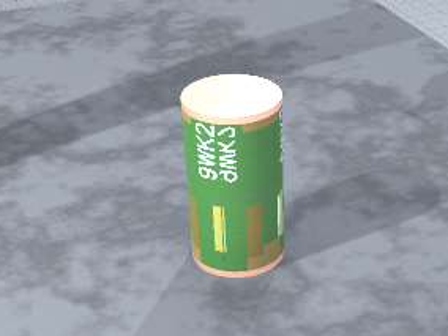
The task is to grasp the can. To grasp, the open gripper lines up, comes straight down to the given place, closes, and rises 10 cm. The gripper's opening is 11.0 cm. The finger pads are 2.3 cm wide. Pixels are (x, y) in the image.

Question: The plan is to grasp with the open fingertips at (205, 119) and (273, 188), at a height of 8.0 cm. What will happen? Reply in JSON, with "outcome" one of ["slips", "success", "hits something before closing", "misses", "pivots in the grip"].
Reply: {"outcome": "success"}
